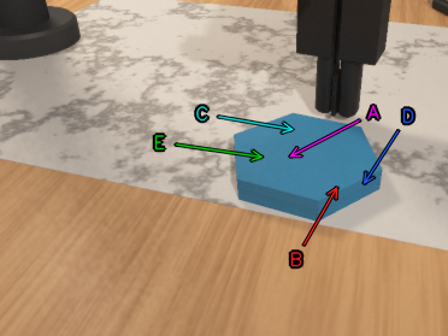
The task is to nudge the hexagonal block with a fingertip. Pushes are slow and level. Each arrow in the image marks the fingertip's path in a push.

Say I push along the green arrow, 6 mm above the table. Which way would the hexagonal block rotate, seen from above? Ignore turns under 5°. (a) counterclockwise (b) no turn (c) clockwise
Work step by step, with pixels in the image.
The push goes from [176, 144] to [261, 157].
In the image, it goes mostly right.
The center of mass is at [303, 160].
The push's line passes through the center of mass.
Pushing right, through the center of mass, slides it with almost no turn.
Answer: b
